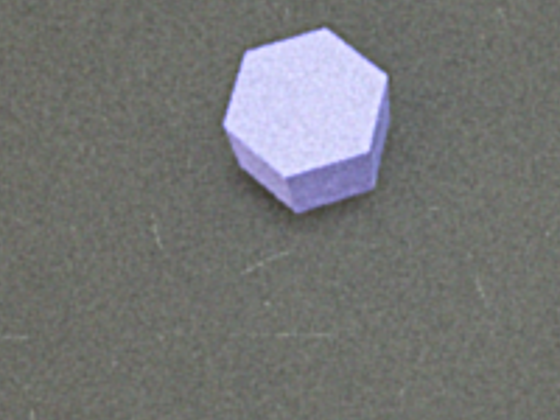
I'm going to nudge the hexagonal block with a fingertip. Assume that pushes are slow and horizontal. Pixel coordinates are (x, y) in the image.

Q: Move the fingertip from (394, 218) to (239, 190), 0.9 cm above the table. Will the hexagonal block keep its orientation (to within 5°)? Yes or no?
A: No
